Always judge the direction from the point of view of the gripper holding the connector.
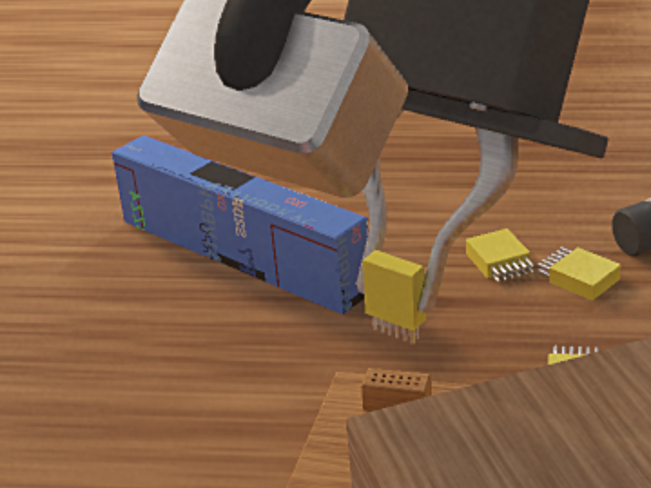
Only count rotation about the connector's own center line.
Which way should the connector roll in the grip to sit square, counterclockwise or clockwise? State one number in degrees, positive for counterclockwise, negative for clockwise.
1.3
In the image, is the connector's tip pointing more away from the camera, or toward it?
away
